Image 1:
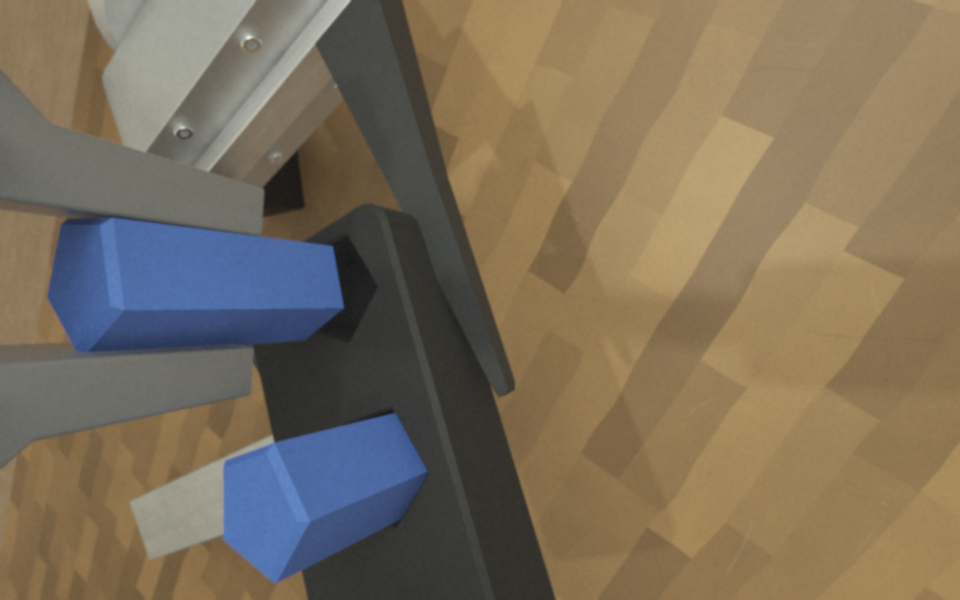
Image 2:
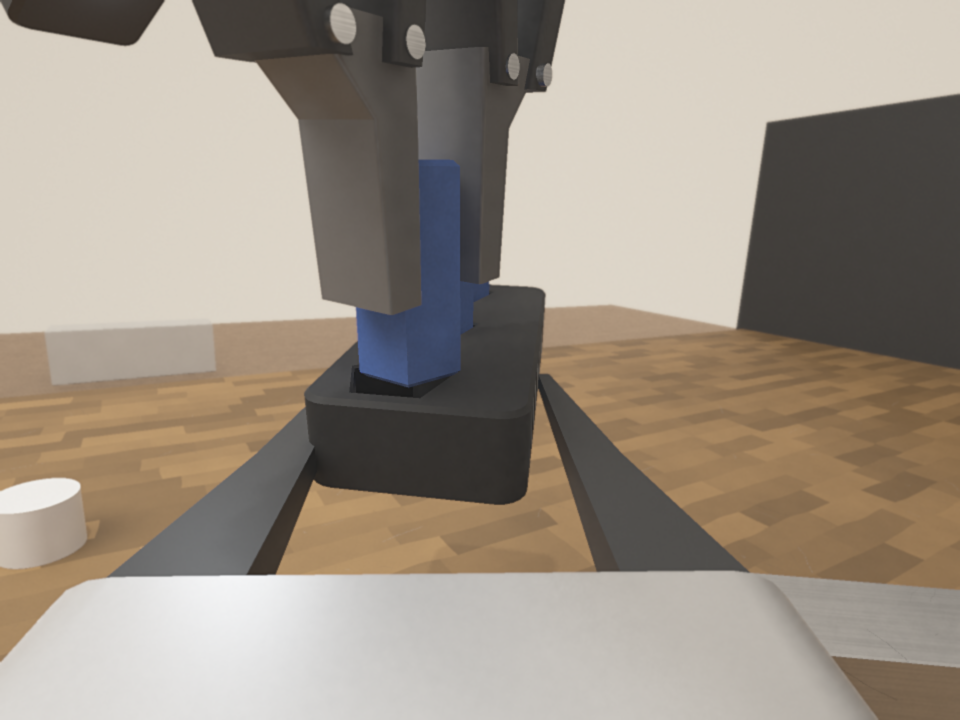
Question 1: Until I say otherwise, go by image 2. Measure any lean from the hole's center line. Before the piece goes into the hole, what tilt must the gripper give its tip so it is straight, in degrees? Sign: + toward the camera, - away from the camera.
-2°
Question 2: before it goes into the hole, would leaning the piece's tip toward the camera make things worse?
yes
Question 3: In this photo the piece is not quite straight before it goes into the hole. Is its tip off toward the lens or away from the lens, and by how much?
Toward the lens, 2°
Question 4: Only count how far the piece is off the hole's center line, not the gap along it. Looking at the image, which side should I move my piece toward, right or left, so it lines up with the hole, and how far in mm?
Left, 3 mm
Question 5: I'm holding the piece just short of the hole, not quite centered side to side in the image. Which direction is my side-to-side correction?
Leftward.
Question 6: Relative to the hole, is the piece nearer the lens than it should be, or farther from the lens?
Nearer
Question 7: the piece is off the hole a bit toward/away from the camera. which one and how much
toward, 3 mm
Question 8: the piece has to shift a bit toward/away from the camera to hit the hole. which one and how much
away, 3 mm
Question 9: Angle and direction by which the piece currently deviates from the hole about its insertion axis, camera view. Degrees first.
25° clockwise
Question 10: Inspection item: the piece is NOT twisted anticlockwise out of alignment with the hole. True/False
True
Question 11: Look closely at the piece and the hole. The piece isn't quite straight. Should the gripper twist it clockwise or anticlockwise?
anticlockwise
